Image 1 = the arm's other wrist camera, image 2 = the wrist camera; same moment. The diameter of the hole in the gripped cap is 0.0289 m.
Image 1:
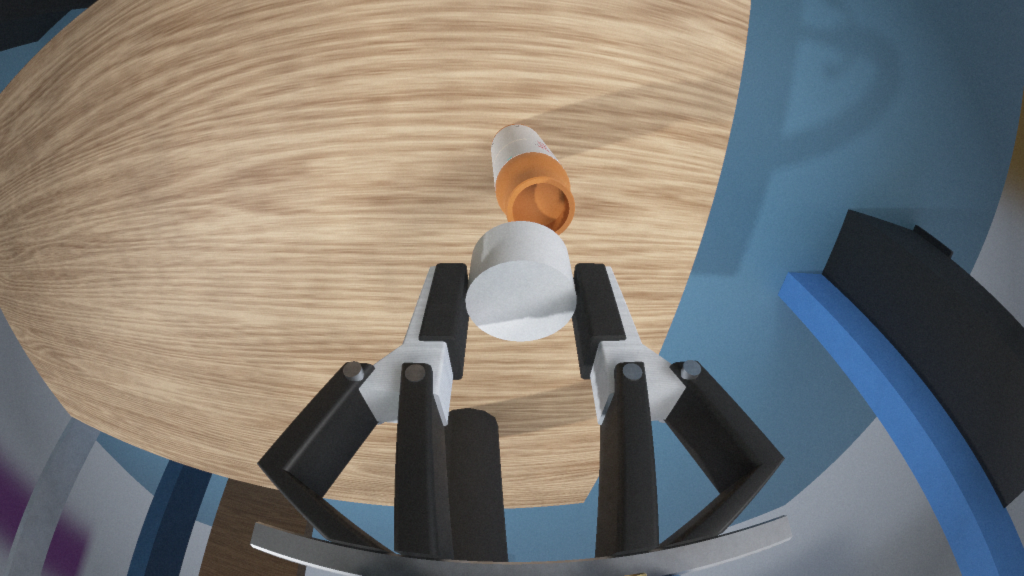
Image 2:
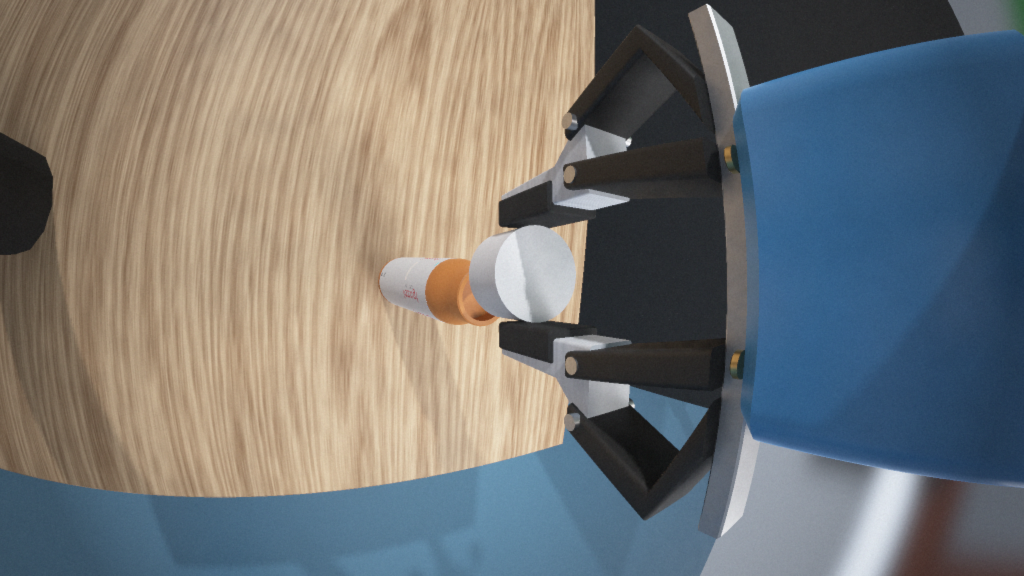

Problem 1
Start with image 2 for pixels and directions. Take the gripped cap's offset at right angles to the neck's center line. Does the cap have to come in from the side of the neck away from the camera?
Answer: No

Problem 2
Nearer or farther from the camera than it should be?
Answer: nearer

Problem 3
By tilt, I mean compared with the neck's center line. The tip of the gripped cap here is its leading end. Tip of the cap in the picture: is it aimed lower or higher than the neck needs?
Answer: lower

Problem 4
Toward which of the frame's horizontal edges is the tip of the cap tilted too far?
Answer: Toward the bottom edge

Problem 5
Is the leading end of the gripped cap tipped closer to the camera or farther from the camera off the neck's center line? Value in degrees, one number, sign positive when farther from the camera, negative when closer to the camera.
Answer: 7

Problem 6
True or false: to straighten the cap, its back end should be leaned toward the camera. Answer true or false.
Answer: false
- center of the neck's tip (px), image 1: (541, 210)
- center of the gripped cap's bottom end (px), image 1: (520, 262)
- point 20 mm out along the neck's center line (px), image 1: (549, 232)
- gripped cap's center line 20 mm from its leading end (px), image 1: (521, 303)
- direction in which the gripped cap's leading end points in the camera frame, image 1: [0.00, -0.66, 0.75]
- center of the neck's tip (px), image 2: (484, 296)
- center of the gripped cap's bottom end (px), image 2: (507, 275)
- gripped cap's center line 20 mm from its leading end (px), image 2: (537, 273)
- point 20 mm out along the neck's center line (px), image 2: (510, 301)
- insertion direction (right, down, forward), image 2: [-0.60, -0.08, 0.80]
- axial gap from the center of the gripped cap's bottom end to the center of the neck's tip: 27 mm
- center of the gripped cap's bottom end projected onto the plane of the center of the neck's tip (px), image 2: (471, 272)
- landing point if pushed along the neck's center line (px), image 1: (513, 227)

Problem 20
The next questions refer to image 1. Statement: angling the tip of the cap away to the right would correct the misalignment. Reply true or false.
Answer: false

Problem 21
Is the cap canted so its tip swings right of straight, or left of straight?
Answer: Right
